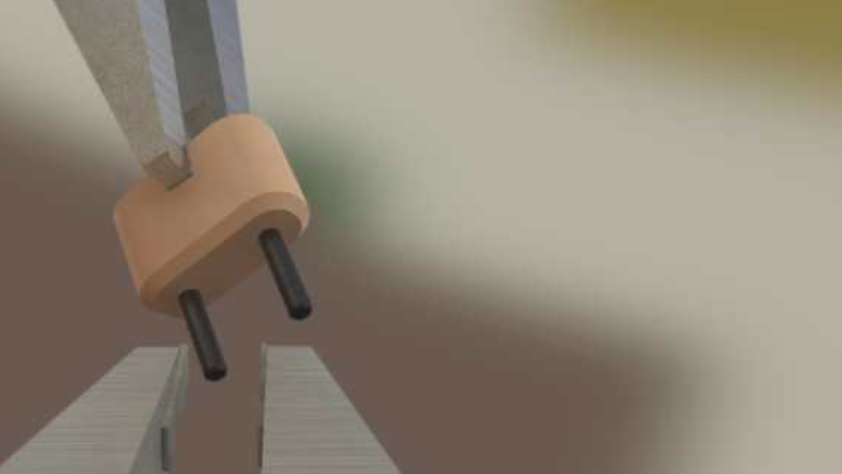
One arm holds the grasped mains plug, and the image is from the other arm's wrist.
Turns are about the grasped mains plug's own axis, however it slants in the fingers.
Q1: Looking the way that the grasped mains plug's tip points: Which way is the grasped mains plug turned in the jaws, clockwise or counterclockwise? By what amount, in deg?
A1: 2° clockwise
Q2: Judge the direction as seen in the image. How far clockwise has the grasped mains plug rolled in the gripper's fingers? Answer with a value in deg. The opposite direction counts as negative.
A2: -2
